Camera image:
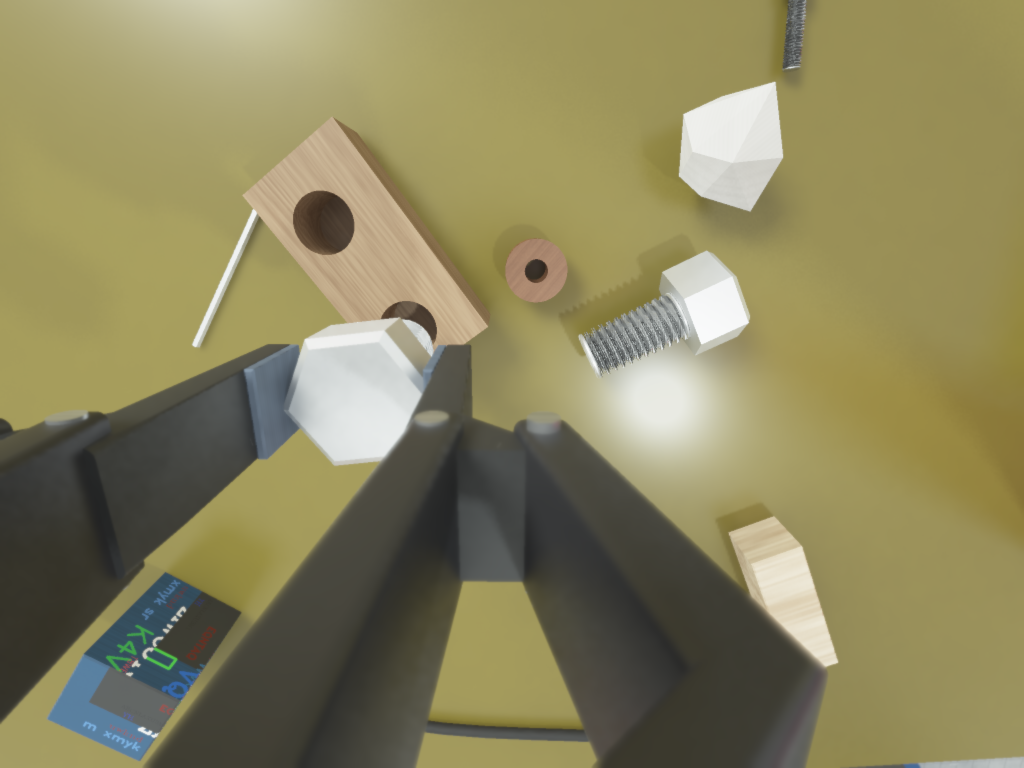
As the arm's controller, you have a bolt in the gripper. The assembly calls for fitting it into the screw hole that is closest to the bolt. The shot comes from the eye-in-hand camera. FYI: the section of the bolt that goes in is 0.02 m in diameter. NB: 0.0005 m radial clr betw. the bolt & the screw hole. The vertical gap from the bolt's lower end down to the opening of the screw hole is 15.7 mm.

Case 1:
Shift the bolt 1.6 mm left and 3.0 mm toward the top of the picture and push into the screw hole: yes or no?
Yes. It's already straight, so go ahead.
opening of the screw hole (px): (408, 330)
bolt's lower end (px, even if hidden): (404, 347)
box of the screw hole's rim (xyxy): [379, 300, 436, 358]
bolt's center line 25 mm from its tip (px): (387, 366)
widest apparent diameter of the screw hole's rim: 59 px
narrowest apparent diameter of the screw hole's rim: 55 px
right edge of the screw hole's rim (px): (436, 330)
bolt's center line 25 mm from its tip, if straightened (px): (387, 366)
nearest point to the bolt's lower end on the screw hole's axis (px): (399, 338)
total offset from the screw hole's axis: 3.4 mm
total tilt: 0.0°
